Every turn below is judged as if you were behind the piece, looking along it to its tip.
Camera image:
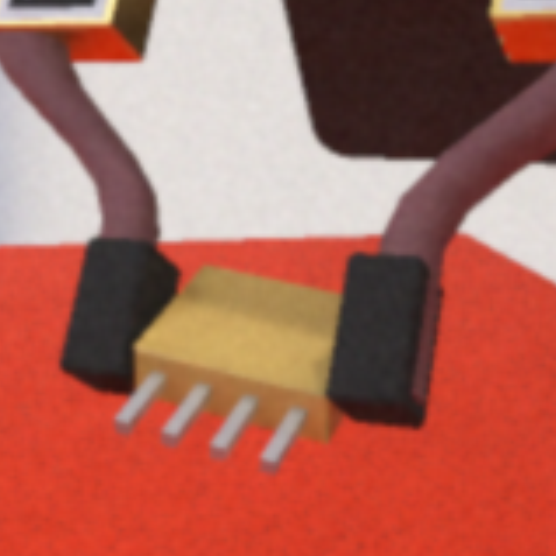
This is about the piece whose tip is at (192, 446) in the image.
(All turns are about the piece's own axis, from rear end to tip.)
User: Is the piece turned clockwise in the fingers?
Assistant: No
